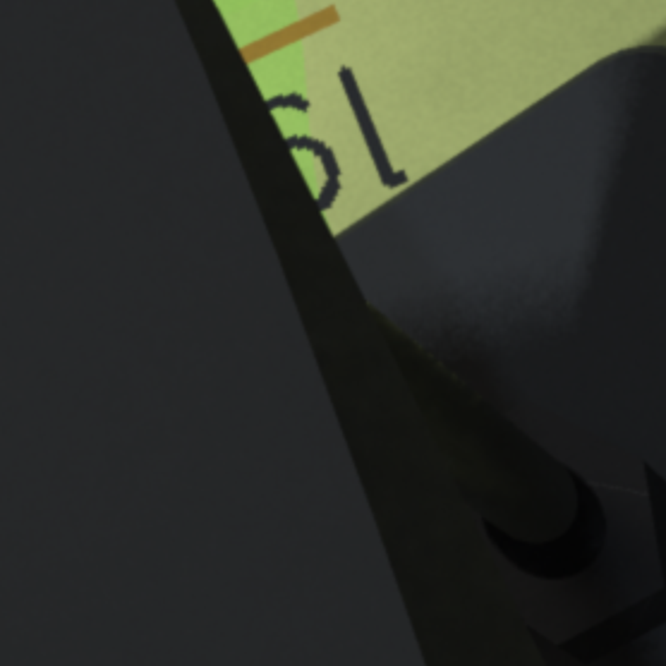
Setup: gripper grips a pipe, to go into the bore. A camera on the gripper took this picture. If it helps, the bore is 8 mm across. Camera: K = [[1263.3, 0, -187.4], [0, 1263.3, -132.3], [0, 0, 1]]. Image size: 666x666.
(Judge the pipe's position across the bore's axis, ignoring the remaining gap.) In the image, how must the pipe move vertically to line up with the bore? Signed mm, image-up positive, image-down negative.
-1 mm
